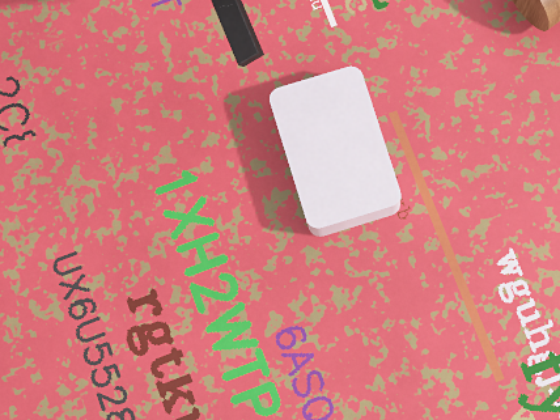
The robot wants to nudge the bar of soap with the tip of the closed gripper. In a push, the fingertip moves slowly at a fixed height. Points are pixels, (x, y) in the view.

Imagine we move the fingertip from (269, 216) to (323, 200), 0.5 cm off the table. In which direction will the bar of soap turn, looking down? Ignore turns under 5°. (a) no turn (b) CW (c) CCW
c
